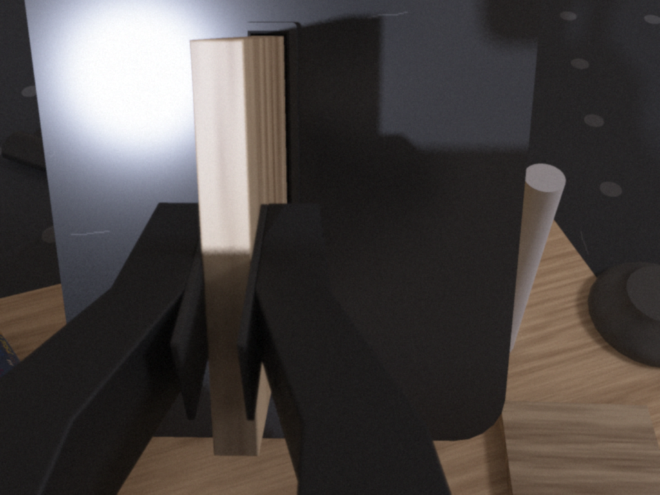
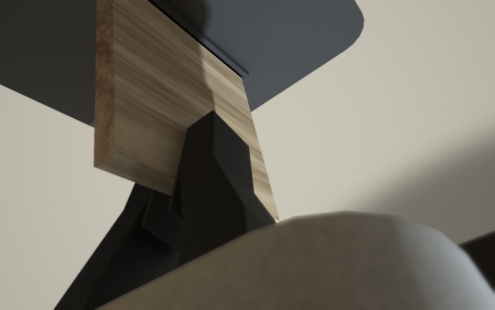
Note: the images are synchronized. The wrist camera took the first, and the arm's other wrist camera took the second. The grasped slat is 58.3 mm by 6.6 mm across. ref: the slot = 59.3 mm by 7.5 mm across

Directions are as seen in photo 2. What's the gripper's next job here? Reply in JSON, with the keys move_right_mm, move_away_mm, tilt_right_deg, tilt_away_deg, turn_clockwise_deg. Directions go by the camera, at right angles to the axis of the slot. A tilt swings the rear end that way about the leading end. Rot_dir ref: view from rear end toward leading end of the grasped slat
{"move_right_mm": 0.0, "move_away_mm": 0.2, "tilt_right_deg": 0, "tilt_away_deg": 0, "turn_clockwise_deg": 0}
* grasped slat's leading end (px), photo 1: [271, 176]
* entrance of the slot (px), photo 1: [271, 175]
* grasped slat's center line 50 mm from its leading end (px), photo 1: [238, 245]
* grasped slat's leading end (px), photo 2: [180, 39]
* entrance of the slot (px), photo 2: [180, 39]
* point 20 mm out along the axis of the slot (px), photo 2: [187, 82]
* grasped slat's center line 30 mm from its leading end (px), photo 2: [191, 108]
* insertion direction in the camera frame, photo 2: [-0.20, -0.81, 0.55]
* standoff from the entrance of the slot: 0.2 mm
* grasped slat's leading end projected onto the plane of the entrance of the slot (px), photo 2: [180, 38]
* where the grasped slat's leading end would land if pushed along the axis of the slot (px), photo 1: [271, 176]
